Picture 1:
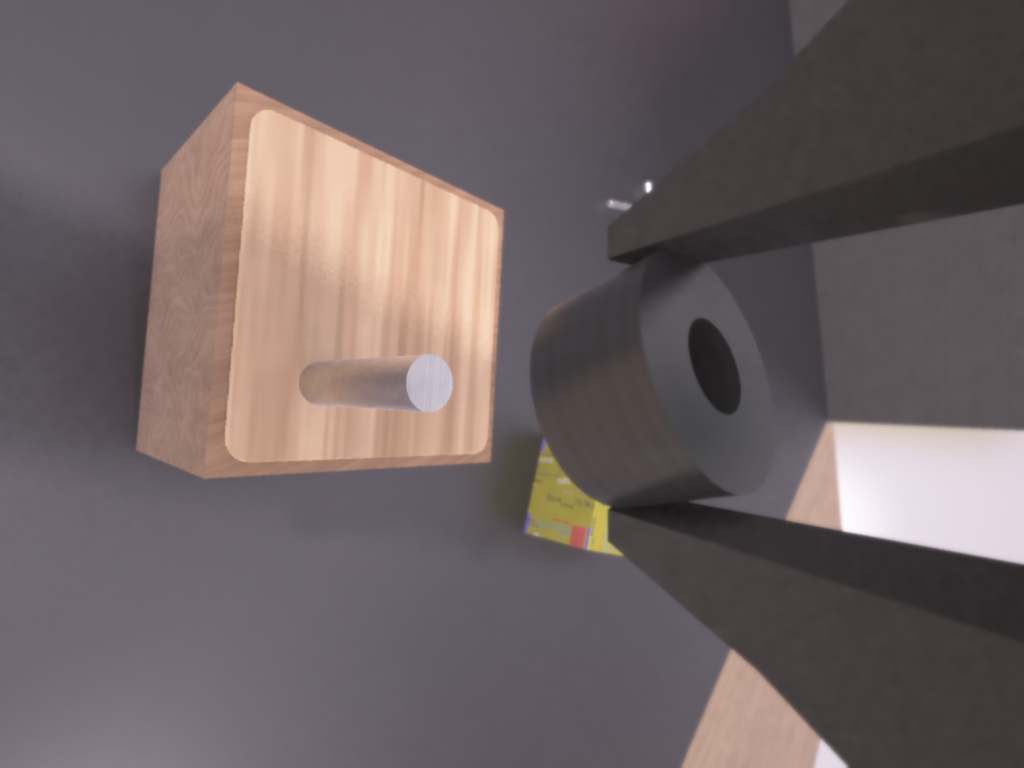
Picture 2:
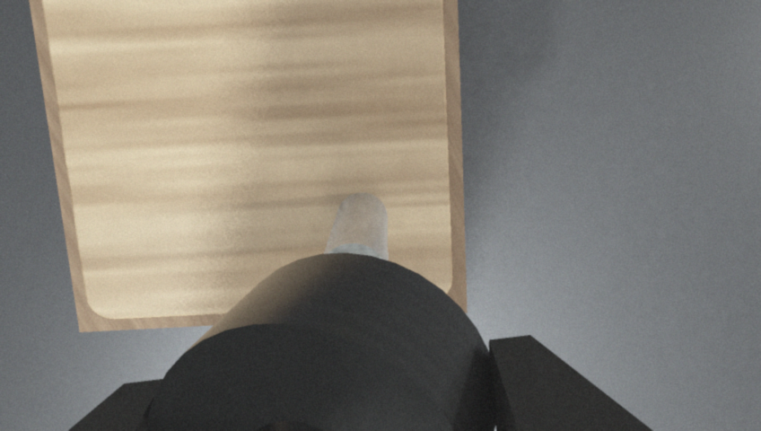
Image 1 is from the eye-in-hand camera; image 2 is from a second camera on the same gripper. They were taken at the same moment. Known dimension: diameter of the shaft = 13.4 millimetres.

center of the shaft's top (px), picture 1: (430,383)
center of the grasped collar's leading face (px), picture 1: (606,399)
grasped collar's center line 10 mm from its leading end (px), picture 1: (658,383)
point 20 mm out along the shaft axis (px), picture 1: (491,383)
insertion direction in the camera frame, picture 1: [-0.73, 0.00, 0.68]
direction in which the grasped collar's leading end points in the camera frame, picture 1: [-0.66, 0.27, 0.70]
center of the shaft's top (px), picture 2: (353,277)
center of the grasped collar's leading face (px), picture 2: (357,383)
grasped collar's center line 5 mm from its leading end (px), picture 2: (345,405)
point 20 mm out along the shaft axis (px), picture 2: (347,313)
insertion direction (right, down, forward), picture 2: [0.01, -0.21, 0.98]
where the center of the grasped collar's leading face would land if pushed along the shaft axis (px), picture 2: (367,274)
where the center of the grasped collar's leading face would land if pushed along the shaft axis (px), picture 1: (430,395)
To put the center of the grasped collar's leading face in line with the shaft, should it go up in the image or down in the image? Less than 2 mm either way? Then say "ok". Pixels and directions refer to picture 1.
up
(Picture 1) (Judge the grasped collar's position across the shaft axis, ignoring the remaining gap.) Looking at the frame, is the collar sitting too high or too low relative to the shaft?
Too low
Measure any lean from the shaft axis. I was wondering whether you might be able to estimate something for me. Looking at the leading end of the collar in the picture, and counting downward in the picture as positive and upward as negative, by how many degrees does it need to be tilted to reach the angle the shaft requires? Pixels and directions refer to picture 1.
-15°
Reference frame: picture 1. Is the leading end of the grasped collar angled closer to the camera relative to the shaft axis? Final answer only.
no
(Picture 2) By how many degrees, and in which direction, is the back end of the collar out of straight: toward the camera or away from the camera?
8°, away from the camera
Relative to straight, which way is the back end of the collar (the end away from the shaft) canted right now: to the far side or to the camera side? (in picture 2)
Far side
